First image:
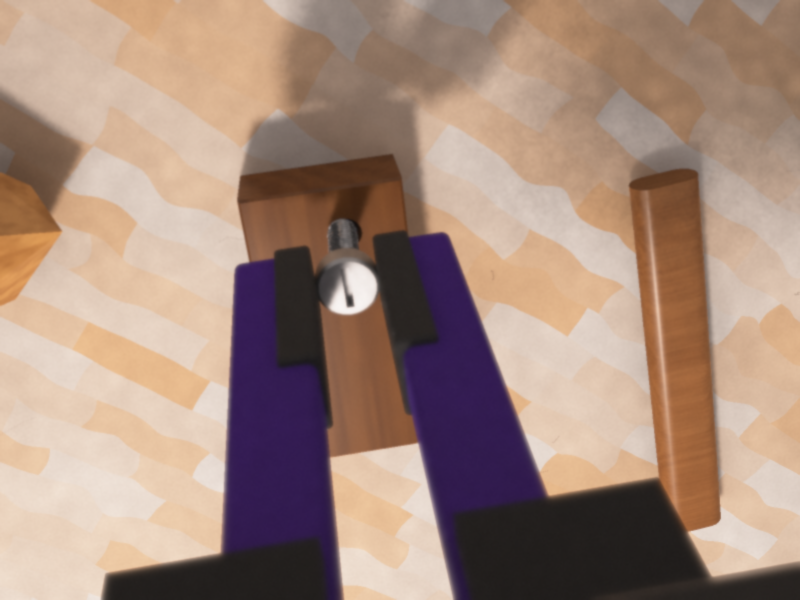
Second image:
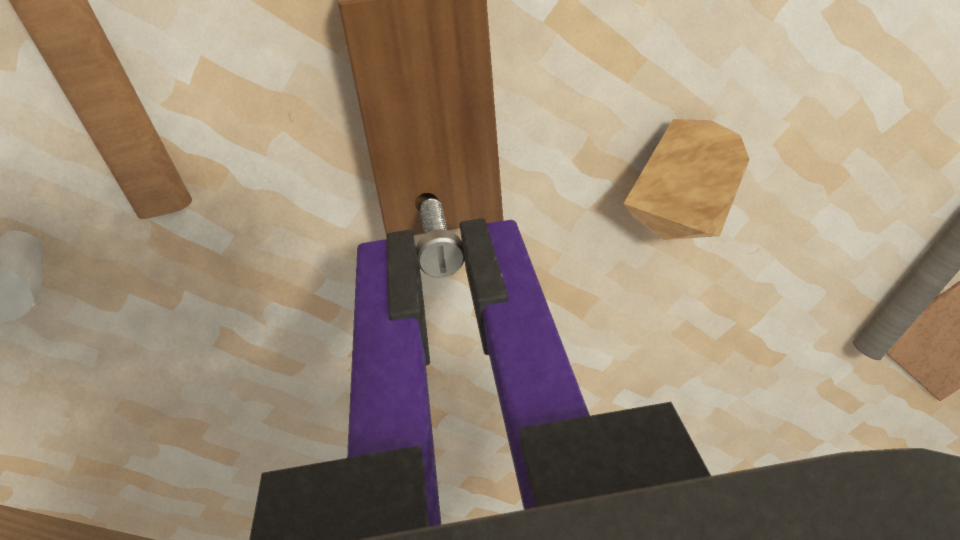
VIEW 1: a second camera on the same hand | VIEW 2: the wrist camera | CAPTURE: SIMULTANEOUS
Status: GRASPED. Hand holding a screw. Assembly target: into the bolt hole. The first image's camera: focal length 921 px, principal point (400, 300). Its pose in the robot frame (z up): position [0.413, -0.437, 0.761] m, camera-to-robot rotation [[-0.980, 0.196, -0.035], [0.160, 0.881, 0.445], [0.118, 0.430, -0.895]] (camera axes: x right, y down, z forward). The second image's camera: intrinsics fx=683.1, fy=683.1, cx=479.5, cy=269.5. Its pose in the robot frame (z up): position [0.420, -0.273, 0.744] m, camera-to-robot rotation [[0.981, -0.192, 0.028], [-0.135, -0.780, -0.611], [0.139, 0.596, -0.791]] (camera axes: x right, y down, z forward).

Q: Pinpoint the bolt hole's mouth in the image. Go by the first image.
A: (346, 233)

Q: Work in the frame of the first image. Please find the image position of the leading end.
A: (341, 232)

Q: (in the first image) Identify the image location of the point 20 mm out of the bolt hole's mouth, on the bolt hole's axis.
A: (353, 273)

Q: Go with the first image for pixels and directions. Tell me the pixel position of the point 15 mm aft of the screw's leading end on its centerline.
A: (345, 264)

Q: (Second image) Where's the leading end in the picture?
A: (430, 207)

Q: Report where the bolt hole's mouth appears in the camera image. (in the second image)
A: (426, 203)

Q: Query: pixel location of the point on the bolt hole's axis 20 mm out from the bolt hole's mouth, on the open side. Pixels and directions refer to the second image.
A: (433, 245)

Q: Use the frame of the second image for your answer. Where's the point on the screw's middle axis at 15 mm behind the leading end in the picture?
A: (437, 237)

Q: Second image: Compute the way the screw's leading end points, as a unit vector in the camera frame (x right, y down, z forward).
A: [-0.16, -0.57, 0.81]

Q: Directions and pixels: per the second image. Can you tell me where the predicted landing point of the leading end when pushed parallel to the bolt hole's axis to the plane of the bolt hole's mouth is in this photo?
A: (430, 205)

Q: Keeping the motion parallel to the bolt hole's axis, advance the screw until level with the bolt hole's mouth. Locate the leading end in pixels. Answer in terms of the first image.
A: (341, 230)

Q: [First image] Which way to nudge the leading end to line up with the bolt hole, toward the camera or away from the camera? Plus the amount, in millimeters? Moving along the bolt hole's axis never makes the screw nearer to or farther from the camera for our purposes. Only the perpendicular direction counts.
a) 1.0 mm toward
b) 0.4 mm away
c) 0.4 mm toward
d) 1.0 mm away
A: d

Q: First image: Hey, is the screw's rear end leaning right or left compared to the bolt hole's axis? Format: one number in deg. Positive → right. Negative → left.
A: -1

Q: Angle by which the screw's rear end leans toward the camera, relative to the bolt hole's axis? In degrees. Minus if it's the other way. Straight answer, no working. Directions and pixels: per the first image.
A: -2

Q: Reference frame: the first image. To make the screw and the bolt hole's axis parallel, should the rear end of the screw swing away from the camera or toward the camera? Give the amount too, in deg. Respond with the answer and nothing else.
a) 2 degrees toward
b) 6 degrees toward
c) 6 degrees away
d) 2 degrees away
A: a

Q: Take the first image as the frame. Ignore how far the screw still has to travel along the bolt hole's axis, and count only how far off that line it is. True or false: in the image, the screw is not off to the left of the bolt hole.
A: False

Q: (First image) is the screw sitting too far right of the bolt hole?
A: no
